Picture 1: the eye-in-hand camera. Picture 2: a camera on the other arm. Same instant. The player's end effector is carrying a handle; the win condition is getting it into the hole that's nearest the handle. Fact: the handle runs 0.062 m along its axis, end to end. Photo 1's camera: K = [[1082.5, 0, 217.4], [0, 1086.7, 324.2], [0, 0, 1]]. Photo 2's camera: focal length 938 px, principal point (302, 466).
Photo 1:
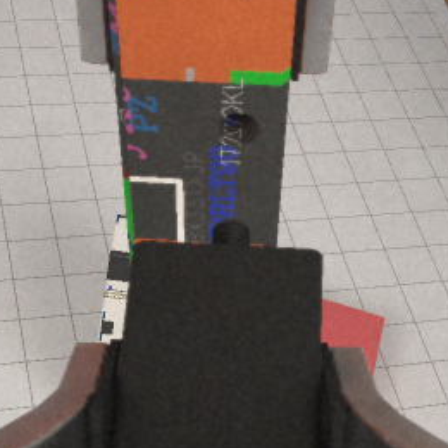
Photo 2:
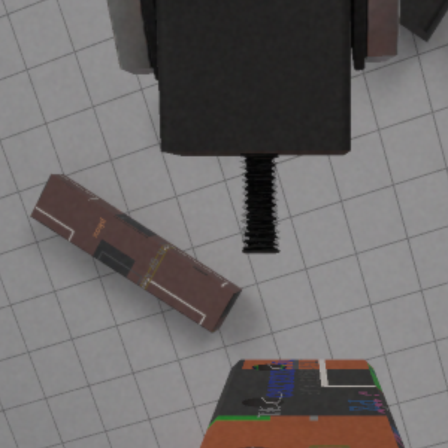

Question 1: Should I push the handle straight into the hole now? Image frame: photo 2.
Yes. It's lined up and straight, so slide it straight in.
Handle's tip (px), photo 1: (231, 231)
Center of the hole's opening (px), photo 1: (239, 128)
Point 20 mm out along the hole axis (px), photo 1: (232, 217)
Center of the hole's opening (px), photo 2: (262, 402)
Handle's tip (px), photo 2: (260, 252)
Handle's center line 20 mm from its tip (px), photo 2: (258, 112)
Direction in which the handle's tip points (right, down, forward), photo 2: [0.00, 0.96, 0.29]
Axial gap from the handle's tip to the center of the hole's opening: 0.0233 m
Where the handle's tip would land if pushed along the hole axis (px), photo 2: (262, 402)
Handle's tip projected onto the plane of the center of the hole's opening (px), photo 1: (239, 127)
